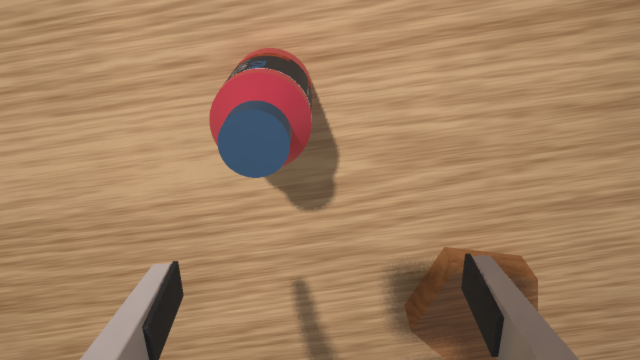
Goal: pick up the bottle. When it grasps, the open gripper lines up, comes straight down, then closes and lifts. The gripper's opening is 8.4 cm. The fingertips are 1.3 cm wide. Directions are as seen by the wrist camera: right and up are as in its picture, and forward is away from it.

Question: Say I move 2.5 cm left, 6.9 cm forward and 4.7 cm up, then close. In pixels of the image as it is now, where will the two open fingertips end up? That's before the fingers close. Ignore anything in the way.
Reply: [168, 139] and [361, 134]

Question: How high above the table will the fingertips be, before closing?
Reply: 6.5 cm

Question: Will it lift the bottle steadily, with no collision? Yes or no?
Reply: Yes
